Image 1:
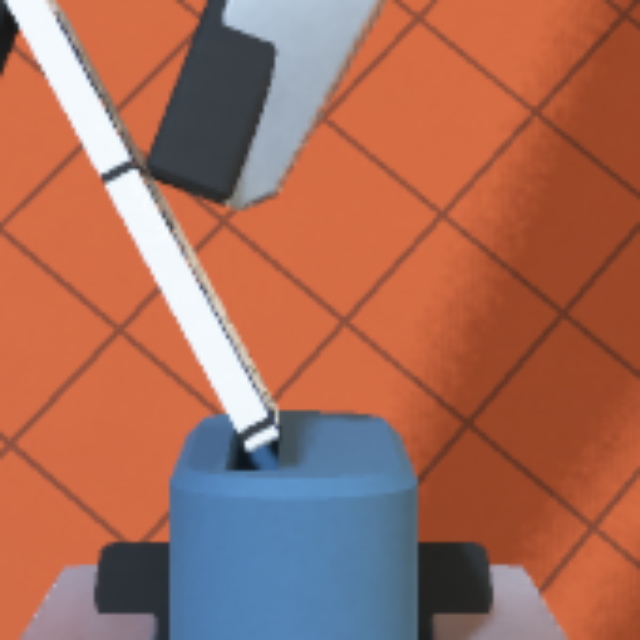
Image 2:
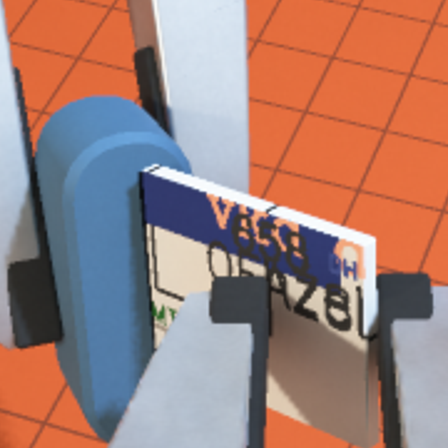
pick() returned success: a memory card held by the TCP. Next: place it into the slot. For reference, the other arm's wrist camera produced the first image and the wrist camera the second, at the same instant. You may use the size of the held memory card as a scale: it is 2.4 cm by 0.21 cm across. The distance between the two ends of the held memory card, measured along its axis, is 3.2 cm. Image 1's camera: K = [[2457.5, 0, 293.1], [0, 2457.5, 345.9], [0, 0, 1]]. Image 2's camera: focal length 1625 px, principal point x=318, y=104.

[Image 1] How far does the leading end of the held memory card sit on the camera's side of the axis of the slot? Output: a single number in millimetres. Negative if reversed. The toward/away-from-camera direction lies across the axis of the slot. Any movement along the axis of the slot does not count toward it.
2
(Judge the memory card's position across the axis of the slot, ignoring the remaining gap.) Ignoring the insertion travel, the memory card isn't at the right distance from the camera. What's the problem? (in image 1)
It's too close to the camera.
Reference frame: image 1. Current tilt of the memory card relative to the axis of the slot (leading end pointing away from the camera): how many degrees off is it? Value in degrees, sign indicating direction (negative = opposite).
-3.2
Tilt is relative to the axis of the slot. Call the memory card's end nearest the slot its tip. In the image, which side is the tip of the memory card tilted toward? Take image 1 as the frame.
Right
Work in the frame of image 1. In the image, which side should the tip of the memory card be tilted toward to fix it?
Left
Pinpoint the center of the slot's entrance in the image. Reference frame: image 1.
x=254, y=445
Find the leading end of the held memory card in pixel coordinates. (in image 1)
x=266, y=432
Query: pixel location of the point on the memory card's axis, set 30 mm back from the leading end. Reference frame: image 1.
x=48, y=26
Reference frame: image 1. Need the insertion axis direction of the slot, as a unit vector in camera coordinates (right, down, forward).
[0.00, 1.00, 0.08]
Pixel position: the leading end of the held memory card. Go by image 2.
x=155, y=262
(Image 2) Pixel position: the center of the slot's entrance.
x=160, y=271
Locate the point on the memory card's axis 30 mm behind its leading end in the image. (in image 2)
x=357, y=341
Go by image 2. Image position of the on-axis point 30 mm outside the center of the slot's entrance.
x=242, y=382
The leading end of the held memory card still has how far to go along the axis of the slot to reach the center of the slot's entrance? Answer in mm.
1 mm
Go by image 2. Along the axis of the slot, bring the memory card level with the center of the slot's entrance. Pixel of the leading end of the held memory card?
x=152, y=259
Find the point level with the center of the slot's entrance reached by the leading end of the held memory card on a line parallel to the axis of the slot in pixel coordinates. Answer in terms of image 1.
x=266, y=448
